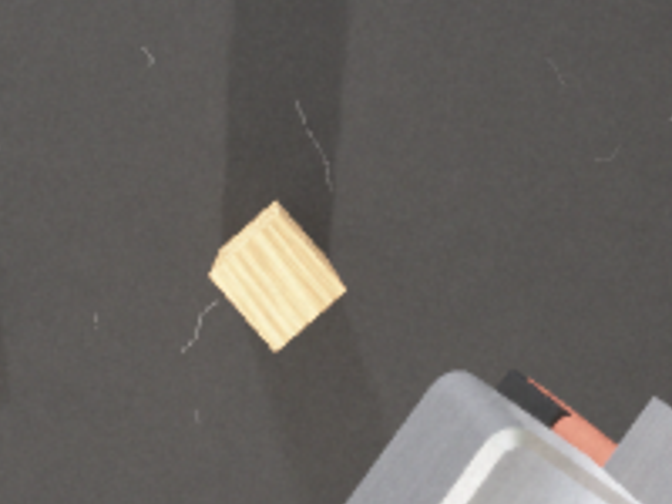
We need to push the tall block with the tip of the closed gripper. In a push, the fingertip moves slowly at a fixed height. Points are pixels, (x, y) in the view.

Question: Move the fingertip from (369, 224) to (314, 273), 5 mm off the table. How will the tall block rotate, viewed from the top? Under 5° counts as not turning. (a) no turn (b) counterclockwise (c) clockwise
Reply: c
